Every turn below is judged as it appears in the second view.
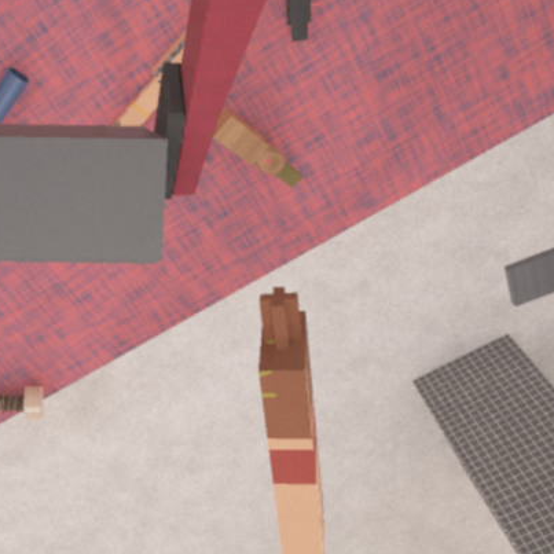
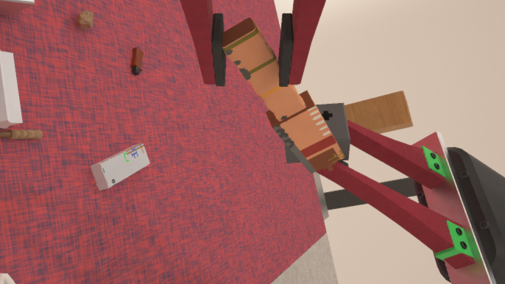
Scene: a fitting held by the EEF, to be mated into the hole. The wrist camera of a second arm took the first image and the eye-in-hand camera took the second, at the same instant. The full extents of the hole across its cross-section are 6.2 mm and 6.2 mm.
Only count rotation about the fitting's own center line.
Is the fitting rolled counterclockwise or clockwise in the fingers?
Counterclockwise
